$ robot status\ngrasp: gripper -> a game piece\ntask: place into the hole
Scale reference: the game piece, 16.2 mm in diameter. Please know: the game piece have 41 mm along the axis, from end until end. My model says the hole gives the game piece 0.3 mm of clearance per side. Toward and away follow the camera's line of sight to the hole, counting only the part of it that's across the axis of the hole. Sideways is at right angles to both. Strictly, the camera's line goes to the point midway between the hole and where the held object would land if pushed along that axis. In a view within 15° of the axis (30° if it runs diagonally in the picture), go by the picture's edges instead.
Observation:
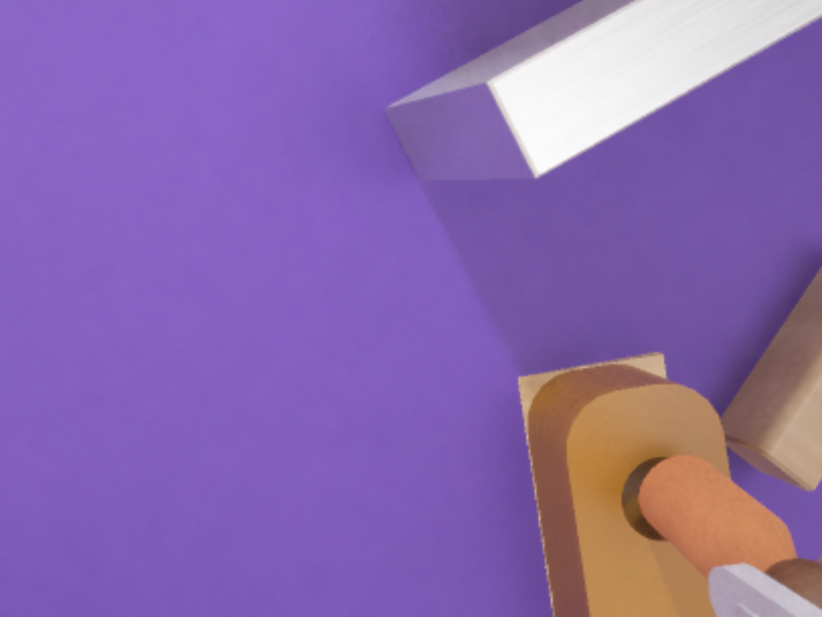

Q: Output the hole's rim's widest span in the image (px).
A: 84

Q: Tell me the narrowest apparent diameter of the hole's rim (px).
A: 82

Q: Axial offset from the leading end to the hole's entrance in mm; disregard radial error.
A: 2.5 mm

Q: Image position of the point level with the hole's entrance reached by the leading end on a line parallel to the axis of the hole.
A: (670, 487)

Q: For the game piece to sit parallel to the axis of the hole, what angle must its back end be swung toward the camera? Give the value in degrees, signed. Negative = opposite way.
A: 6

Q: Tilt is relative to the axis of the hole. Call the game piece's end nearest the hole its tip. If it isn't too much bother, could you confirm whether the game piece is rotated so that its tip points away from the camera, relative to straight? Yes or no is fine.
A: No

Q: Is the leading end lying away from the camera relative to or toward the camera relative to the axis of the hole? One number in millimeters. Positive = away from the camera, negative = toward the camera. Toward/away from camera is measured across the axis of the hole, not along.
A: 0.1

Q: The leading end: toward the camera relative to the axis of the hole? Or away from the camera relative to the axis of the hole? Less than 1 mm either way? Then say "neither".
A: neither

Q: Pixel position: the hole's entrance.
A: (662, 499)

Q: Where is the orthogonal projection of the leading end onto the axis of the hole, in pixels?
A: (670, 503)

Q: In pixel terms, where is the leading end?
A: (677, 492)

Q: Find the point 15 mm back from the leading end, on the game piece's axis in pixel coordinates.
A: (729, 537)

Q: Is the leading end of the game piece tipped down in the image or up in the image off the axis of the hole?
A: Up

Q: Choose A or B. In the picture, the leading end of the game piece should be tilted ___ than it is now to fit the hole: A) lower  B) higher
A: A

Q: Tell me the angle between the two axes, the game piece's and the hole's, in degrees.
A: 10
